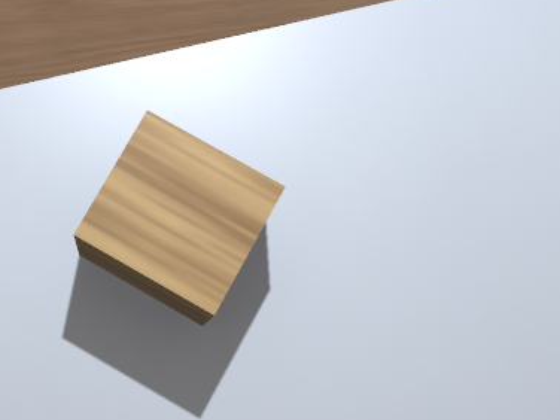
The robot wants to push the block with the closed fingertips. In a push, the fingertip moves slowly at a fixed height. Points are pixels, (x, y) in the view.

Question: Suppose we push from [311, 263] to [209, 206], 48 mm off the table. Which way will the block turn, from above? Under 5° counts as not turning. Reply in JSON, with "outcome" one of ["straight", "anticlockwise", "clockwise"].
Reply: {"outcome": "anticlockwise"}
